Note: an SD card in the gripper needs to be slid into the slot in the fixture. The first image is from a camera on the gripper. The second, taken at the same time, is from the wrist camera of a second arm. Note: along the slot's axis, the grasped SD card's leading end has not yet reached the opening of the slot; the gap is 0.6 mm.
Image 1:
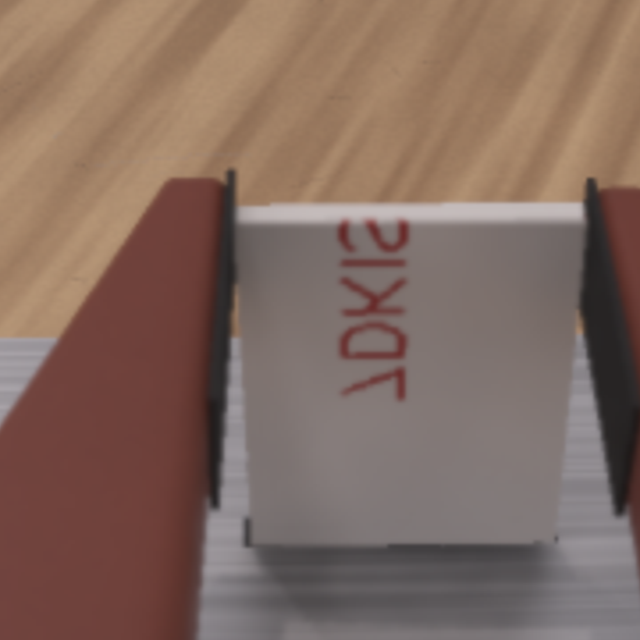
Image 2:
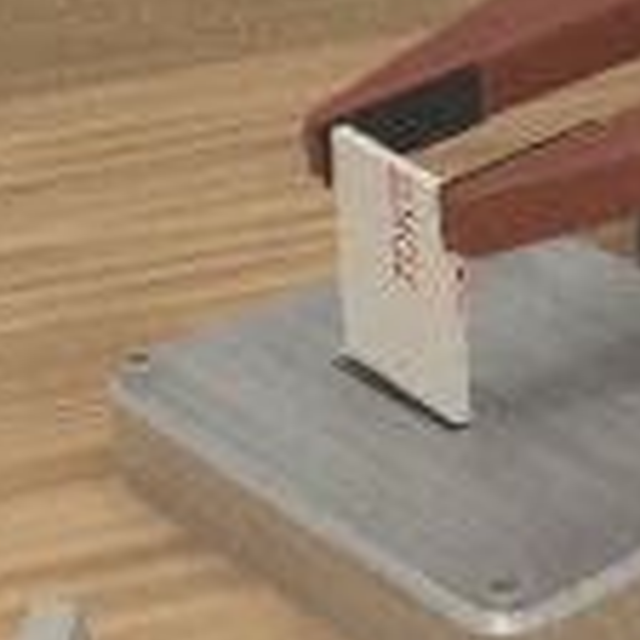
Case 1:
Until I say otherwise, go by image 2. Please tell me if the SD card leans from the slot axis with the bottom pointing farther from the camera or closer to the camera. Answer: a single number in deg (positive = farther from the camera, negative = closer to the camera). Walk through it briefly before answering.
Bottom at (406, 384)
30 mm back along its center line: (395, 174)
If it were straight, that would be at (388, 171)
The difference has a component of 3.4 px closer to the camera
At about 3.44 px/mm, that's 3.4 / 3.44 = 1.0 mm
Its rear end leans asin(1.0 / 30) = 2° that way, so its bottom points farther from the camera
Final answer: 2
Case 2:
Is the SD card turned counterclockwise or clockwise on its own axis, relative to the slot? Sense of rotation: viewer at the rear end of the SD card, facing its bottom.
clockwise
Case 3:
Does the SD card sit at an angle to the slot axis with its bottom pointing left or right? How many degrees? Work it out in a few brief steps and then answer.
Bottom at (406, 384)
30 mm back along its center line: (395, 174)
If it were straight, that would be at (388, 171)
The difference has a component of 6.3 px right
At about 8.2 px/mm, that's 6.3 / 8.2 = 0.8 mm
Its rear end leans asin(0.8 / 30) = 2° that way, so its bottom points left
Final answer: left, 2°
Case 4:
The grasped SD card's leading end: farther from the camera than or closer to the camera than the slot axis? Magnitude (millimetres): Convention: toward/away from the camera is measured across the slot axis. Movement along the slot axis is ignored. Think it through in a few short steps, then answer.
Image 2: bottom at (406, 384), slot at (399, 393)
Image 1: bottom at (403, 536), slot at (400, 530)
Let g be the gap along the axis, d the offset away from image 2's camera, and s the offset to the right in image 2
s ≈ 1.0 mm
In image 2 it looks 1.0 mm out along the axis: 0.87 g + 0.49 d = 1.0
In image 1 it looks 0.2 mm across the axis (right is positive): 0.88 d - 0.48 s = 0.2
Solving: g = 0.7 mm, d = 0.8 mm
Final answer: farther, 0.8 mm
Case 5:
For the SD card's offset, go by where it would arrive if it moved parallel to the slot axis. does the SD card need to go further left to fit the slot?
yes
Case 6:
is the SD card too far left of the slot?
no
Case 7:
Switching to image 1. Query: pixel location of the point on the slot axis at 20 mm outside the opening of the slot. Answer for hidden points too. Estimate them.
(416, 339)
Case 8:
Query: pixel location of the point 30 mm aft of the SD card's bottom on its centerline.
(409, 234)
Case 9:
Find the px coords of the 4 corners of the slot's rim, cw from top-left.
(242, 516), (553, 512), (558, 542), (242, 546)
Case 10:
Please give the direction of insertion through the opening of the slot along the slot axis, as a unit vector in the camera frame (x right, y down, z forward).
[0.01, 0.78, 0.62]
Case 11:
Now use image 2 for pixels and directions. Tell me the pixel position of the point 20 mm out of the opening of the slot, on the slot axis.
(387, 252)
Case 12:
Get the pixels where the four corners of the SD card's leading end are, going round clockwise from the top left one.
(346, 350), (359, 345), (470, 420), (457, 426)
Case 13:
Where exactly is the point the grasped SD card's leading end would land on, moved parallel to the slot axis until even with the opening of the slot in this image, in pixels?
(407, 389)
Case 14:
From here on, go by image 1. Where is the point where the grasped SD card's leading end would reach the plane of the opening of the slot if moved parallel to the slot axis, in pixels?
(402, 542)
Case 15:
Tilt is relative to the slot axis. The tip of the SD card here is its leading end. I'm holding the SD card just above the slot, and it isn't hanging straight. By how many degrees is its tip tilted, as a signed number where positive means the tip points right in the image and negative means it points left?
2°
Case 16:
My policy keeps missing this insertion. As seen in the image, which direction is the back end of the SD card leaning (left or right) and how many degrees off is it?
Left, 2 degrees
